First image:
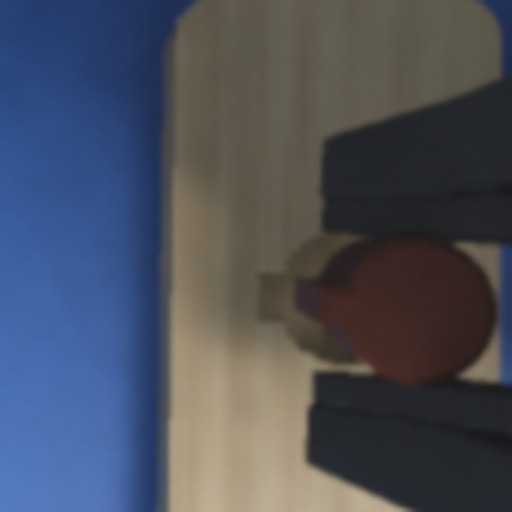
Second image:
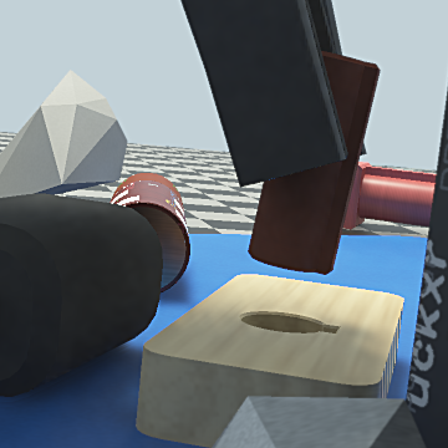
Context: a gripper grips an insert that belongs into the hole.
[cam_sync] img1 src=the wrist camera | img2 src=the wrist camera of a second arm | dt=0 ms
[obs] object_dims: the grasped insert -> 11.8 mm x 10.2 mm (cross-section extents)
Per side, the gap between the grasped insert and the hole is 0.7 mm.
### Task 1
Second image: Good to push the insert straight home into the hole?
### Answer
No. Tilt the insert's back end 6° left, pivoting on its tip. Twist it 3° counterclockwise, as seen from its back end. Shift the insert 1 mm right. Then guide it straight in.
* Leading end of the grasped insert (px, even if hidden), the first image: (377, 297)
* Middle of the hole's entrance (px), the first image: (346, 296)
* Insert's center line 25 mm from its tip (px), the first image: (414, 309)
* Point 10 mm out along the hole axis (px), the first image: (371, 298)
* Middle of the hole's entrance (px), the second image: (283, 321)
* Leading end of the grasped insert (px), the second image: (283, 263)
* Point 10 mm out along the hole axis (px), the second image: (291, 250)
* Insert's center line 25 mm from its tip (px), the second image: (324, 83)
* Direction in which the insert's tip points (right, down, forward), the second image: [-0.21, 0.97, 0.14]
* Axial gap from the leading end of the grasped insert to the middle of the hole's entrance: 8 mm
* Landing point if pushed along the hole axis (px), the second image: (276, 320)
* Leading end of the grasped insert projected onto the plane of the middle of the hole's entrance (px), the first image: (357, 296)
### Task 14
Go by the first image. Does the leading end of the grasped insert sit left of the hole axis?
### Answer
No
